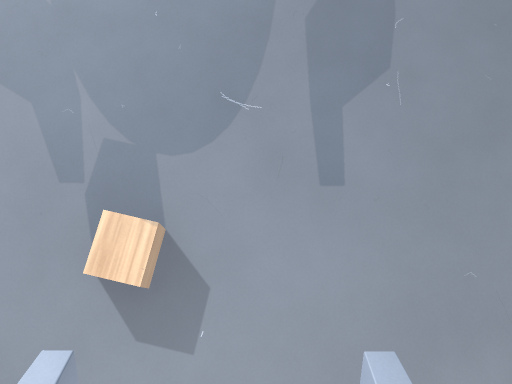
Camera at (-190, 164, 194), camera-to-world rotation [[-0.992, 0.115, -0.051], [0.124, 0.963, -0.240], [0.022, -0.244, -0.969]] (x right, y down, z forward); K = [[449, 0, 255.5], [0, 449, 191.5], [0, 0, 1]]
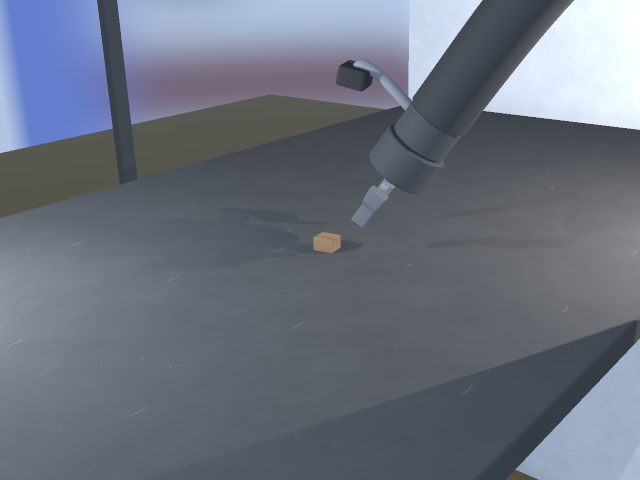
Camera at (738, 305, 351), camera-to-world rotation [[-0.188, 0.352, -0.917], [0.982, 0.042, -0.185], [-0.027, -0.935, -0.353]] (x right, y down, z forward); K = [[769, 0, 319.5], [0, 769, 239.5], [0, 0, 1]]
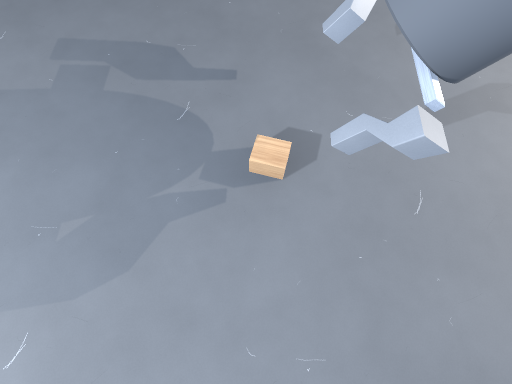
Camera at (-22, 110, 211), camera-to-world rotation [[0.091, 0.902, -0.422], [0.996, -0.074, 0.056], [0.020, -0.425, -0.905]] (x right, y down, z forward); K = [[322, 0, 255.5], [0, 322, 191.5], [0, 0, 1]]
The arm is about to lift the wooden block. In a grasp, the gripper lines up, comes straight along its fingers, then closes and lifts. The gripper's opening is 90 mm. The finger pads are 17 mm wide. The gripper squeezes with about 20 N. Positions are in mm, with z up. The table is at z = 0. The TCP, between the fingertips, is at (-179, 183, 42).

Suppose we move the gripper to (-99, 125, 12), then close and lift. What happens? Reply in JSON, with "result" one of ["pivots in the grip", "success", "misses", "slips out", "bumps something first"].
{"result": "bumps something first"}

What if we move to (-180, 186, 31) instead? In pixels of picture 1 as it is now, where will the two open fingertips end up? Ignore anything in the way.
(90, 375) and (356, 376)
